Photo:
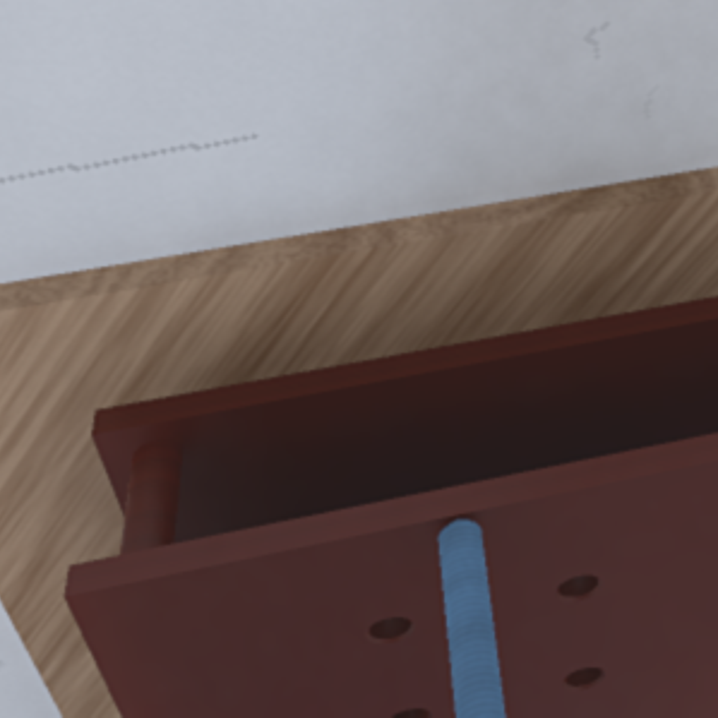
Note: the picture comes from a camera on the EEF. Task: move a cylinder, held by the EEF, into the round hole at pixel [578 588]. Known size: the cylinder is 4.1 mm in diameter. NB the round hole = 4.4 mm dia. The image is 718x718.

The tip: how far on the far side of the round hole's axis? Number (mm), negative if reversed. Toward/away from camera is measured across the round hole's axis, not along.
-16.6
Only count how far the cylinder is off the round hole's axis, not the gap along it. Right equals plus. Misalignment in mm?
-11.3 mm
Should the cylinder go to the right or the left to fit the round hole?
It should go to the right.
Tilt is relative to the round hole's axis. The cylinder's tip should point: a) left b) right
b
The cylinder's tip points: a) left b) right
a
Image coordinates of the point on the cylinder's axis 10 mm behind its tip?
(470, 629)
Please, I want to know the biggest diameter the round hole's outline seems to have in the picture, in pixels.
42
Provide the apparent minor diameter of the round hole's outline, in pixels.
21
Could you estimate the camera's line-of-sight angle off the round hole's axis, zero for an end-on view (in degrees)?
63
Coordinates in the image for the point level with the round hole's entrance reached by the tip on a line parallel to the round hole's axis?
(458, 526)
